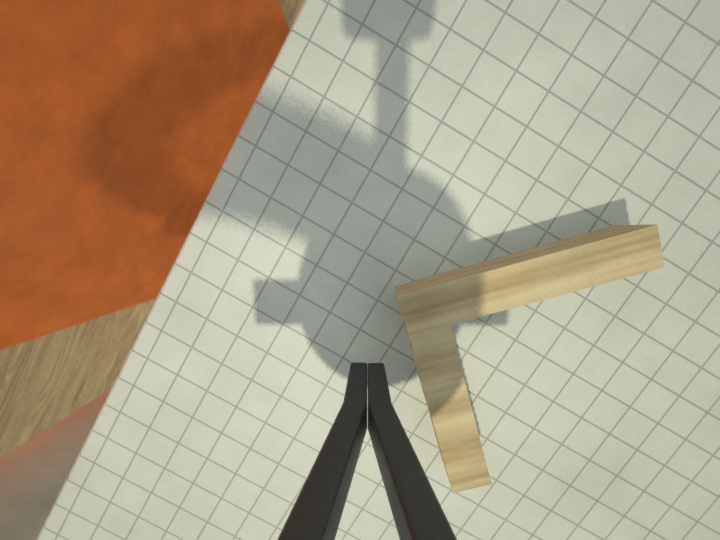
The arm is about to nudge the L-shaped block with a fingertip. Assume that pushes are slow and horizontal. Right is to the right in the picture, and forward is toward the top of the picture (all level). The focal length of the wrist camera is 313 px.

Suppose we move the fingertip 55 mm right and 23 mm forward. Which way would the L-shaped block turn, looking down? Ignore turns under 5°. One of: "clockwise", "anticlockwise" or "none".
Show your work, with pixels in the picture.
The push goes from [367, 376] to [482, 333].
In the picture, it goes mostly right.
The center of mass is at [485, 330].
The push's line passes through the center of mass.
Pushing right, through the center of mass, slides it with almost no turn.
Answer: none

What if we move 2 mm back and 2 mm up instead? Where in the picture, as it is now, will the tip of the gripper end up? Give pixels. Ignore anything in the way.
[367, 382]
